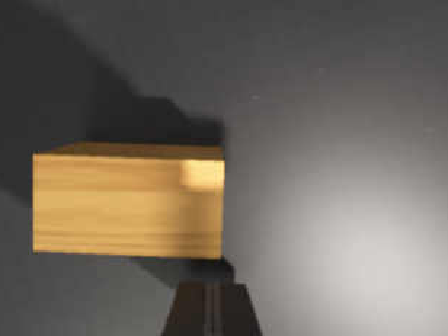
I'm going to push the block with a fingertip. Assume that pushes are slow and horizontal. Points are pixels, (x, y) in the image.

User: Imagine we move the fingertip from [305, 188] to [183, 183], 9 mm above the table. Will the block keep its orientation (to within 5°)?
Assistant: Yes
